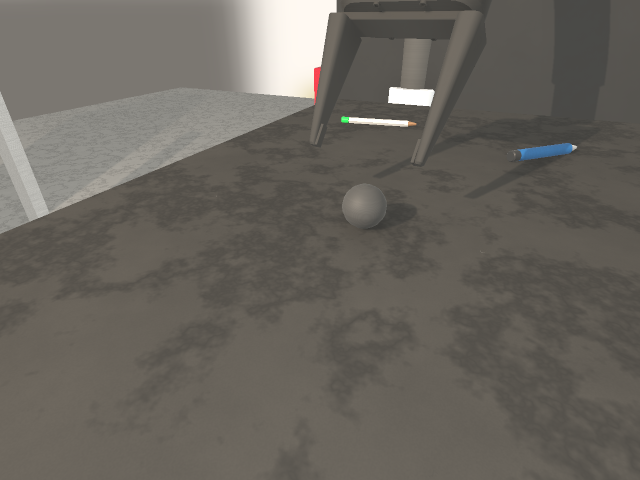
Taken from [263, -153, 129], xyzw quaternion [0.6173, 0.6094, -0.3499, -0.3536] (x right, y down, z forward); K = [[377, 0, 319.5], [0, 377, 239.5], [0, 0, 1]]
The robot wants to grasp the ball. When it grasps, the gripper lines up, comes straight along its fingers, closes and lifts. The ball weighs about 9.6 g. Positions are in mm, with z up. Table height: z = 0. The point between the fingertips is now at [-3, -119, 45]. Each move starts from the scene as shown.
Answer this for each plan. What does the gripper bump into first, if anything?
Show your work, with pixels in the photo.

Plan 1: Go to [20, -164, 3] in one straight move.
Path of the gripper's tip: [362, 154] to [300, 221]
Height above the table: 45 mm to 3 mm
After 30 mm, a finger hits the ball at [382, 196].
Answer: The ball

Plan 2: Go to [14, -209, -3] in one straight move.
Path of the gripper's tip: [362, 154] to [241, 224]
Height above the table: 45 mm to -3 mm
After 30 mm, a finger hits the ball at [374, 187].
Answer: The ball
